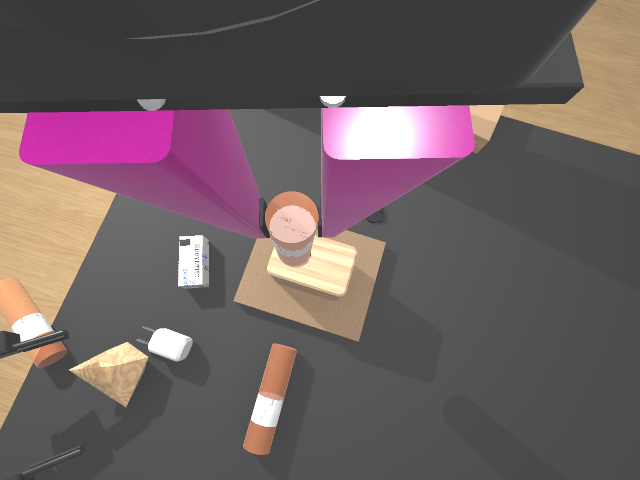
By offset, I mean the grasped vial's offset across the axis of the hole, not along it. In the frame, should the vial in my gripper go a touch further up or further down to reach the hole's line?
up

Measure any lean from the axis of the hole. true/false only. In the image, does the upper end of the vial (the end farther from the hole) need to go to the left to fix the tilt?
true

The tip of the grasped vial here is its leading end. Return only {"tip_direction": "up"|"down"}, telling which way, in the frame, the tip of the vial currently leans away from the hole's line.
{"tip_direction": "up"}

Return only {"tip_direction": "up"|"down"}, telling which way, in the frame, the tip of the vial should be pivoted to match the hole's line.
{"tip_direction": "down"}
